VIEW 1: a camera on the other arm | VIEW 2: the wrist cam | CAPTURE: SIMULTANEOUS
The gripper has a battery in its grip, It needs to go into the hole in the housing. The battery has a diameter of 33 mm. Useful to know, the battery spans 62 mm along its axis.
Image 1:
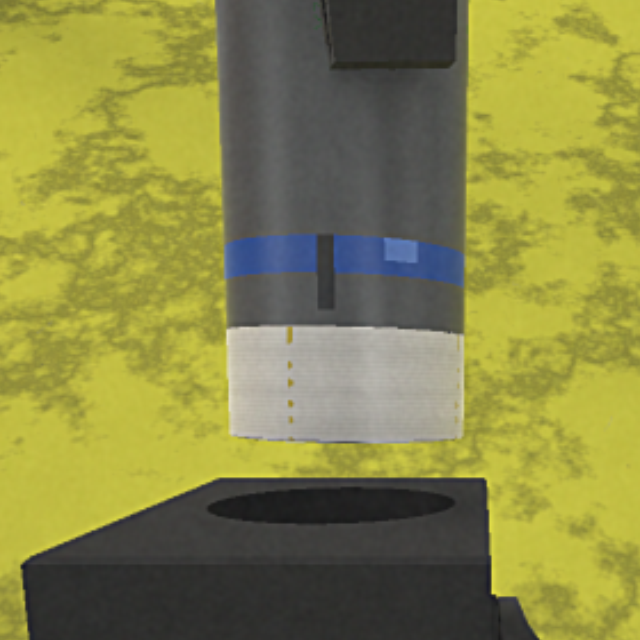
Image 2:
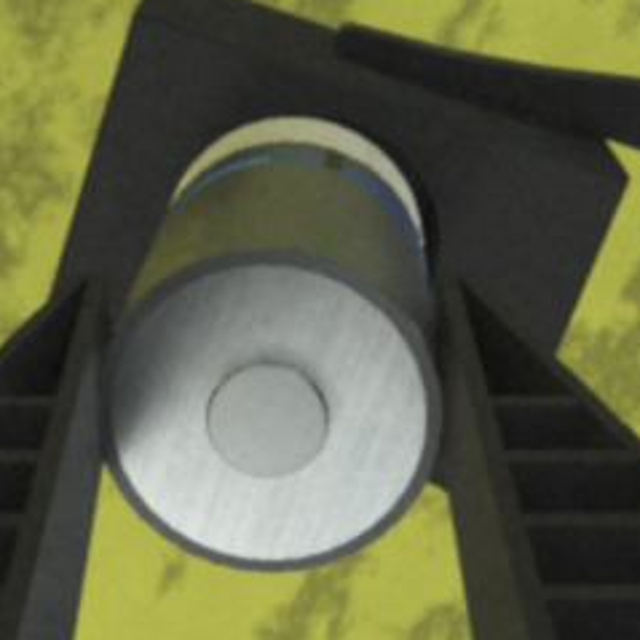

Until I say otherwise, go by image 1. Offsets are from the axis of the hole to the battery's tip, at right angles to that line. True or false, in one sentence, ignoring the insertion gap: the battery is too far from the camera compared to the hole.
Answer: True, it is too far from the camera.

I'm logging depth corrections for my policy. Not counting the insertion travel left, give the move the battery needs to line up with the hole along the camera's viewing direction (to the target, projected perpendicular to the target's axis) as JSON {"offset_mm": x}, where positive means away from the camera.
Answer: {"offset_mm": -2.4}
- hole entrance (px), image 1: (334, 503)
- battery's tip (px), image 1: (348, 436)
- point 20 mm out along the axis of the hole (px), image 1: (329, 360)
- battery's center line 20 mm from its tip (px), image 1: (347, 292)
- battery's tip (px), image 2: (293, 243)
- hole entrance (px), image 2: (309, 242)
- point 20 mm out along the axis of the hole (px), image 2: (307, 289)
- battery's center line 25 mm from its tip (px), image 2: (284, 301)
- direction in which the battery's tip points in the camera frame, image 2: [0.05, -0.33, 0.94]
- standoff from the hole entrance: 9.2 mm
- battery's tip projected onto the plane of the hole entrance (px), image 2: (295, 223)
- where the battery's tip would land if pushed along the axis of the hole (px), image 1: (350, 500)

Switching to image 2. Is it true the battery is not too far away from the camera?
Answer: Yes

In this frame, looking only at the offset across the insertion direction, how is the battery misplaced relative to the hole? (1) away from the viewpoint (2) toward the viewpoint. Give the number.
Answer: 2
